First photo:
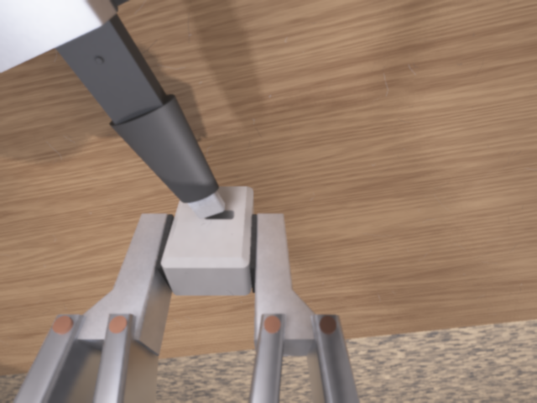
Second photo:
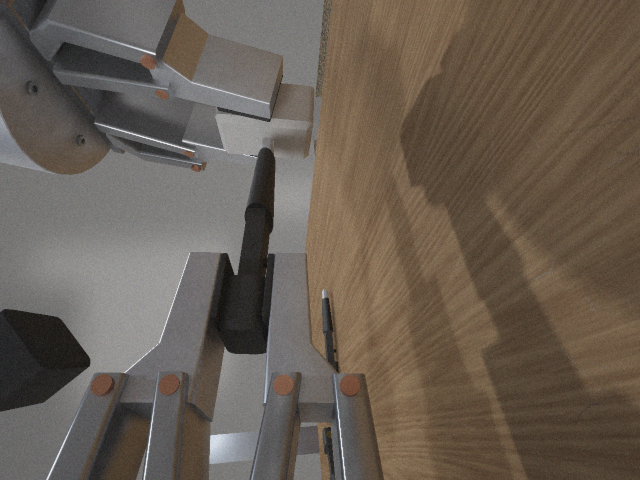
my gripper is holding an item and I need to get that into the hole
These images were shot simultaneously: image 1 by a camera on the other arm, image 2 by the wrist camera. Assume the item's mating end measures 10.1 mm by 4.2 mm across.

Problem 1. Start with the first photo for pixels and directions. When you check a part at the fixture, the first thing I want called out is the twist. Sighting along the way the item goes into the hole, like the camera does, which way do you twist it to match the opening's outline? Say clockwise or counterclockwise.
clockwise

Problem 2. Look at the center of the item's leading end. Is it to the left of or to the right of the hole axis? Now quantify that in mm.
left, 2 mm

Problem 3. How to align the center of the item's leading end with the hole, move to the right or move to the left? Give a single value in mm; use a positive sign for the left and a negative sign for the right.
-2

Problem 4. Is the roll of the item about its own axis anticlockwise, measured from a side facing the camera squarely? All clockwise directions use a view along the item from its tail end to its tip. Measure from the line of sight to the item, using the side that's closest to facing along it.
no

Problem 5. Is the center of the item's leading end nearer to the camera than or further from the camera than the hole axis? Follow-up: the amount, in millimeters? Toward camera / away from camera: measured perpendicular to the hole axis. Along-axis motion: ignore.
further, 1 mm

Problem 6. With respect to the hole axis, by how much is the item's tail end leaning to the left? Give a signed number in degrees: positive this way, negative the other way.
19.1

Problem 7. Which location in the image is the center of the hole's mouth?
[219, 214]

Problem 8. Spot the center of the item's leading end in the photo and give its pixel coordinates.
[212, 211]

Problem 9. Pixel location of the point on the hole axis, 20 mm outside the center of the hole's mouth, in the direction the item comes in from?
[212, 169]

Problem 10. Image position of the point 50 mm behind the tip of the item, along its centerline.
[116, 73]

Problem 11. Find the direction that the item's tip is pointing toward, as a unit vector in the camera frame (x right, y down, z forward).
[0.34, 0.67, 0.66]

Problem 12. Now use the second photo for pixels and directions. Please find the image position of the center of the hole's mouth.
[268, 146]

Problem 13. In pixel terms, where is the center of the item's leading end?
[268, 146]

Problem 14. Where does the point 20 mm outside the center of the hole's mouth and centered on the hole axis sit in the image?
[265, 189]

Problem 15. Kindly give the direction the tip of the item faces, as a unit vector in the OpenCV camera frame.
[0.00, -0.80, 0.60]

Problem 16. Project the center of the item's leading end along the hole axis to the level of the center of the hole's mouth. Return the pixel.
[268, 143]

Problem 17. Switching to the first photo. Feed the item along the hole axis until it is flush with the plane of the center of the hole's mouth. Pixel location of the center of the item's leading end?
[212, 214]
